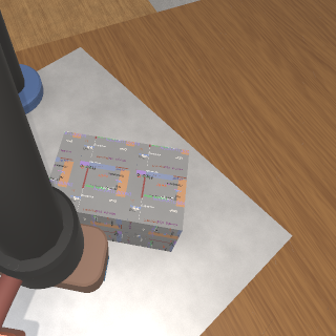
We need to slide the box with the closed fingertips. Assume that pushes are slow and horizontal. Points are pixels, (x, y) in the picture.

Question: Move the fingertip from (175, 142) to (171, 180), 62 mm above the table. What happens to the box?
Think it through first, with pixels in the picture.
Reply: In the picture, it goes mostly down.
The center of mass is at (118, 192). Projected to the push's height, it's at (118, 183).
The push's line passes right of the center of mass.
Pushing down, right of the center of mass, turns it clockwise.
Answer: It slides, and turns clockwise by about 20° (seen from above).
